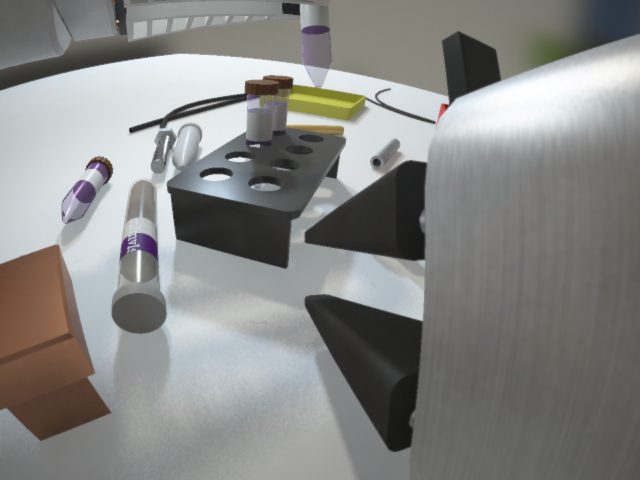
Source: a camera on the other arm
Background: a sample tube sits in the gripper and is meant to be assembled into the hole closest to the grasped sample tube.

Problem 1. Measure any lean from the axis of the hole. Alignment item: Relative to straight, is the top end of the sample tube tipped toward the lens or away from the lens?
The top end is tipped 19.6° away from the lens.
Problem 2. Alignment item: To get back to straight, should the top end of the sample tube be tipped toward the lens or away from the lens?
The top end should be tipped 19.6° toward the lens.
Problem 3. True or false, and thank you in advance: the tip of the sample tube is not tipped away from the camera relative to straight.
True
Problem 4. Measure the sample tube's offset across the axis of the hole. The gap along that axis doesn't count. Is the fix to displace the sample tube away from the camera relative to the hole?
Yes
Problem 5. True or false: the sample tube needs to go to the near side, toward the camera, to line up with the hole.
False
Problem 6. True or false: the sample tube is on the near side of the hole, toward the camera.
True
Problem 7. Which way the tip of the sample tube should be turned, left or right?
It should be turned to the left.
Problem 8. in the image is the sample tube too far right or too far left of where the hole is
too far right
